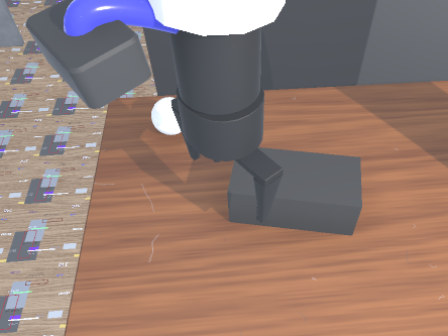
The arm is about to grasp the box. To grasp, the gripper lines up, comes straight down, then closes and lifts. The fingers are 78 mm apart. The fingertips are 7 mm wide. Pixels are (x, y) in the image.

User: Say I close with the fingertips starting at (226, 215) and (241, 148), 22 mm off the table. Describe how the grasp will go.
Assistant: It's held firmly, and lifts cleanly.
